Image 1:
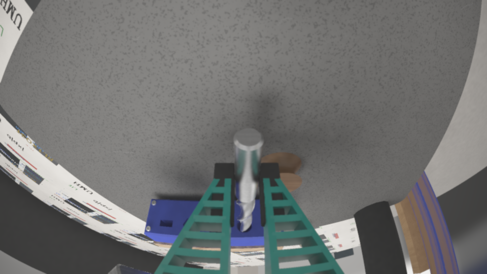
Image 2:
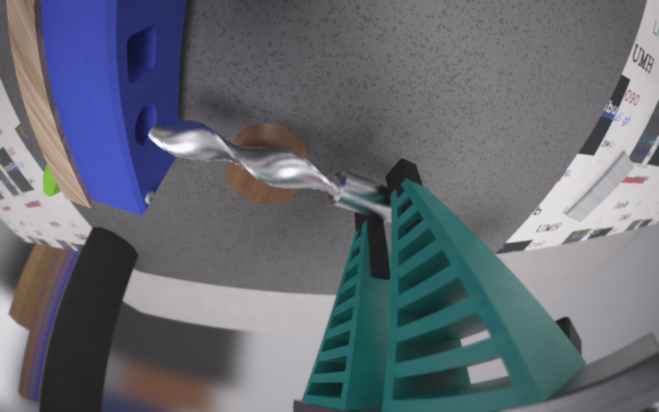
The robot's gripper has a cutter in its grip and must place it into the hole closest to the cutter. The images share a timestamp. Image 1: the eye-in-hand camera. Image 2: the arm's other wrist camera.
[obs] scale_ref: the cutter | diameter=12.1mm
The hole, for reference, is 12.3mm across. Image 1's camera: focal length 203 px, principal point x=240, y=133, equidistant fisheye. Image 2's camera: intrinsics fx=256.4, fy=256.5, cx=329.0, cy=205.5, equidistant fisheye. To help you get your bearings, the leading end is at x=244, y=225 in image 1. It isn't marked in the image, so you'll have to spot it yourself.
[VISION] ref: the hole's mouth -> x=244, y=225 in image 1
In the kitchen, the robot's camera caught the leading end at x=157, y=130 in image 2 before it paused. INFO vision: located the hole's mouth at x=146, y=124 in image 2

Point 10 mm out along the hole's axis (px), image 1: x=243, y=221
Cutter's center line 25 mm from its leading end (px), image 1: x=244, y=215
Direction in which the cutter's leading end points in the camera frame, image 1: [0.00, 0.69, 0.72]
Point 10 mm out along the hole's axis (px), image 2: x=171, y=129
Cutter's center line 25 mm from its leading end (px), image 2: x=228, y=151
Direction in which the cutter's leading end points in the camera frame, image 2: [-0.91, -0.28, -0.31]
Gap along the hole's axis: 5.4 mm
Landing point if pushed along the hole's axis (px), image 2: x=143, y=127
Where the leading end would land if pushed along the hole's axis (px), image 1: x=244, y=227

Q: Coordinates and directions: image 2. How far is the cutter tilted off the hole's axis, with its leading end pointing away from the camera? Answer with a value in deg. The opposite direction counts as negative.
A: -3

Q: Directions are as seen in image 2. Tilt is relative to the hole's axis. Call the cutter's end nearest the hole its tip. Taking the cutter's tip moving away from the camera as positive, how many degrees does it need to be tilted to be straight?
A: 3°

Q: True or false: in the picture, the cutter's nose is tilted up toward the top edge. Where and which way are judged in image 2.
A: True

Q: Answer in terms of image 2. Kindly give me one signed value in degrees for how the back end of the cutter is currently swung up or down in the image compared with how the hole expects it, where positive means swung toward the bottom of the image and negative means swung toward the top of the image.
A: +3°

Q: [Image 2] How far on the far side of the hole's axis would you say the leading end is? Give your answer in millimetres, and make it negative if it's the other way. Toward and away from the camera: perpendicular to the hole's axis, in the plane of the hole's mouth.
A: -1.4

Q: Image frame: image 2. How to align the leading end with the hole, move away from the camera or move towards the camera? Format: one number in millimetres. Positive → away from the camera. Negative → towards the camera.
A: 1.4

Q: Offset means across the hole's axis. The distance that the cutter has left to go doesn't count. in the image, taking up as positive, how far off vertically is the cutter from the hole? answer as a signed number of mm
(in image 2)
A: -1.1 mm

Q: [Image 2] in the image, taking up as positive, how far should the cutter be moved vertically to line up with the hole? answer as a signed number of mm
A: +1.1 mm
